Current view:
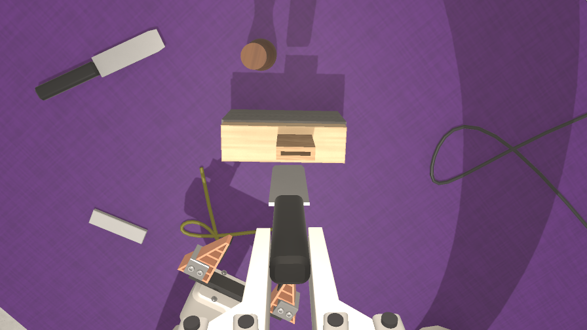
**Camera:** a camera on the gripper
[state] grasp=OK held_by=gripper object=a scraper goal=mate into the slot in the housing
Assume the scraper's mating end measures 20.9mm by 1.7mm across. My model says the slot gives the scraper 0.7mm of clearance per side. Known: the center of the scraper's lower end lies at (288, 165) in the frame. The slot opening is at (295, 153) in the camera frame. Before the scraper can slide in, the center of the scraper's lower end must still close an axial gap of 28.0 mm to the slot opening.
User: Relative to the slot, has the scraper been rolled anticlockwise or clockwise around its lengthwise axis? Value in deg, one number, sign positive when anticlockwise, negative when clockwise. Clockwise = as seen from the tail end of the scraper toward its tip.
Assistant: 1
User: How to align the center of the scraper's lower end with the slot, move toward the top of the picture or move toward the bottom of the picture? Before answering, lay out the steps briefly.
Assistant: Tip at (288, 165), slot at (295, 153)
Gap along the axis ≈ 28.0 mm
Pushed straight in, it lands at (288, 155)
Its miss has a component of 1.7 px toward the bottom of the picture
Scale that way ≈ 1.3 px/mm
Offset = 1.7 / 1.3 = 1.3 mm
So: Up
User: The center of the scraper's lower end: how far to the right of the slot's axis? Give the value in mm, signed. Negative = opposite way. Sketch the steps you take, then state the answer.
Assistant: Tip at (288, 165), slot at (295, 153)
Gap along the axis ≈ 28.0 mm
Pushed straight in, it lands at (288, 155)
Its miss has a component of 7.5 px to the left
Scale that way ≈ 1.34 px/mm
Offset = 7.5 / 1.34 = 5.6 mm
So: -5.6
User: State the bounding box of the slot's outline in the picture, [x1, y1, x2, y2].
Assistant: [280, 151, 310, 155]
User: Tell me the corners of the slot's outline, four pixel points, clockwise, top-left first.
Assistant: (280, 151), (310, 151), (310, 155), (280, 155)
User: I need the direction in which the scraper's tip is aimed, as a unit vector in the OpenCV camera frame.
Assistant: [-0.01, -0.27, 0.96]
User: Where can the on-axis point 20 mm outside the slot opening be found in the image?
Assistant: (296, 160)
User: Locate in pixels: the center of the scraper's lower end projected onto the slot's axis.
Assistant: (296, 163)
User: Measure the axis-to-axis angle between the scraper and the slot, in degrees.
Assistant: 0 degrees
